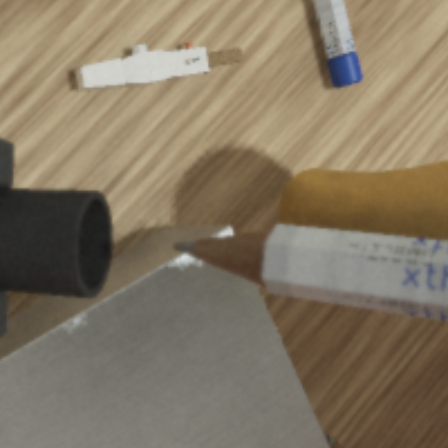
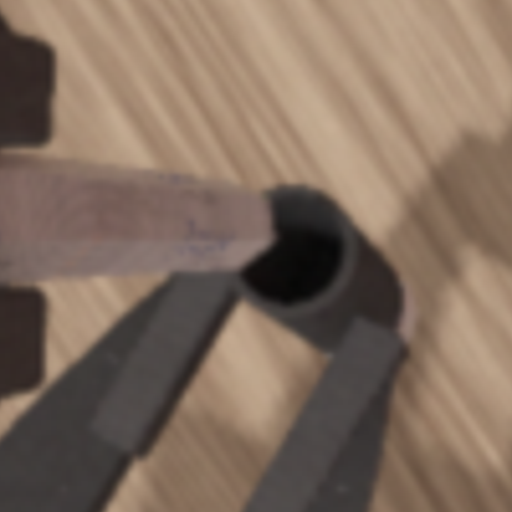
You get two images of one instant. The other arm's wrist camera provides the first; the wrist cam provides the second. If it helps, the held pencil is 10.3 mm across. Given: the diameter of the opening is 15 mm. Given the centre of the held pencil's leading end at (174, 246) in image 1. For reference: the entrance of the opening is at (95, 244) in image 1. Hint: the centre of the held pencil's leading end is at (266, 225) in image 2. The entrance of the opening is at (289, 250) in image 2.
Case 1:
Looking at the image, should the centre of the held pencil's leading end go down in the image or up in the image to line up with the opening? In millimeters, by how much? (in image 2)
down, 1 mm
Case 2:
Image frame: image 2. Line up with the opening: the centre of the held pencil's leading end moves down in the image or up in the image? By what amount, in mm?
down, 1 mm
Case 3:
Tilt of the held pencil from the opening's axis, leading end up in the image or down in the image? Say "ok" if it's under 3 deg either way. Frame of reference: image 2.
up
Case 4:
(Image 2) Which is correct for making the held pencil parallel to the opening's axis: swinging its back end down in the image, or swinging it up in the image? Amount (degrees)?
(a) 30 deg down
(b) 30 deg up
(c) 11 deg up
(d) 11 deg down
c
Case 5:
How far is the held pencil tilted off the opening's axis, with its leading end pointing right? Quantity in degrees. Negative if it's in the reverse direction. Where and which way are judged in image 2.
2
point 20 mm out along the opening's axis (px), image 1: (216, 251)
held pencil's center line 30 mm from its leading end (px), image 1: (376, 272)
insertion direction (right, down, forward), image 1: [-0.91, -0.05, 0.41]
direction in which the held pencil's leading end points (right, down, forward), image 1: [-0.82, -0.12, 0.57]
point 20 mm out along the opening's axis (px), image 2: (255, 220)
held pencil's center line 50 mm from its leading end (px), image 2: (141, 220)
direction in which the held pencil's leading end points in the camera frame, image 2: [0.30, -0.01, 0.95]
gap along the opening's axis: 13 mm
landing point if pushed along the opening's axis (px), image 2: (288, 244)
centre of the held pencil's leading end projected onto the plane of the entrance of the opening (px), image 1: (96, 241)
